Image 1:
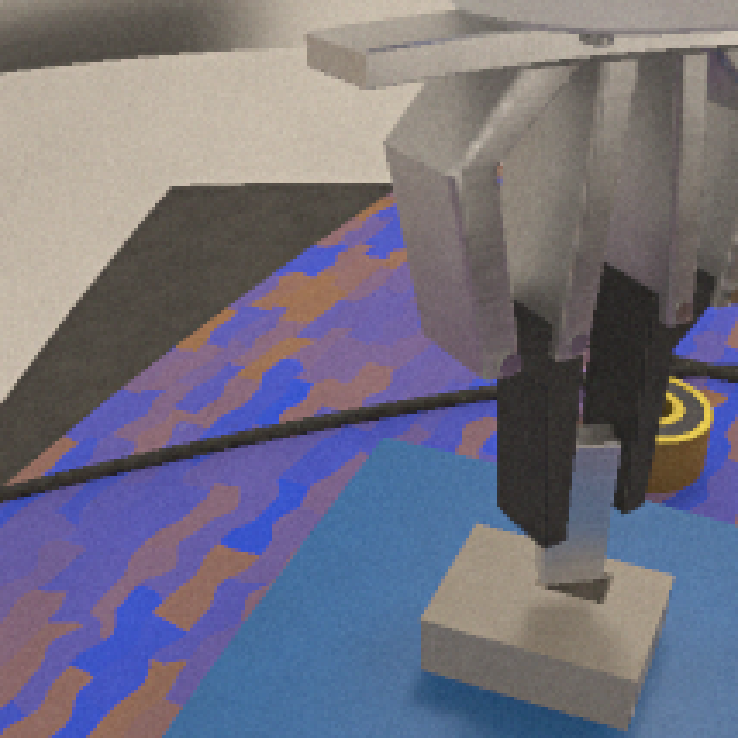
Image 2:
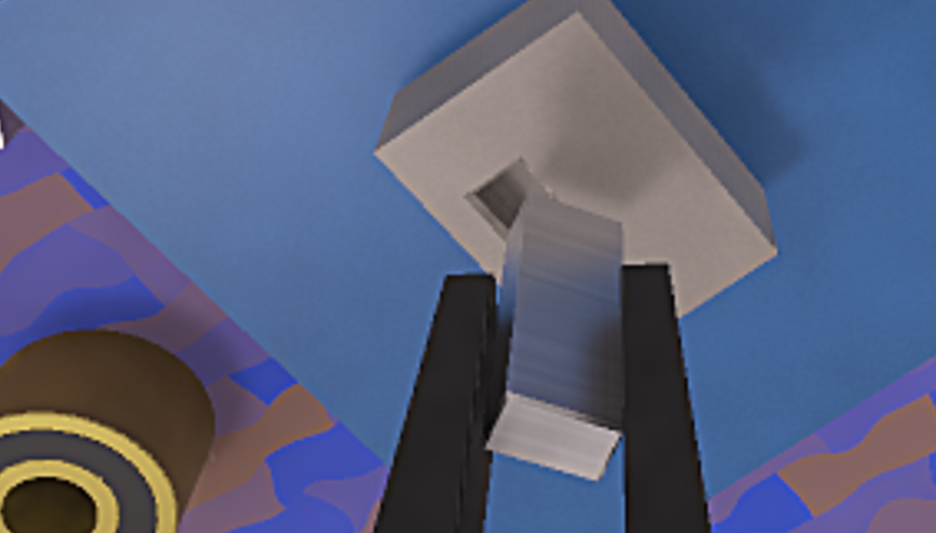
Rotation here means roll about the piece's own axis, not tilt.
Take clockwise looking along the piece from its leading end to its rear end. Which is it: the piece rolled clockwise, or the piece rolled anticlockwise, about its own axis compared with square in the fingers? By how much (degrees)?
24 degrees anticlockwise

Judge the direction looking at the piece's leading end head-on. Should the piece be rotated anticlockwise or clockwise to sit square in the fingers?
Clockwise

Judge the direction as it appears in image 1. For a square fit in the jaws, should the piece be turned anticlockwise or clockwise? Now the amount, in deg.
24 degrees anticlockwise
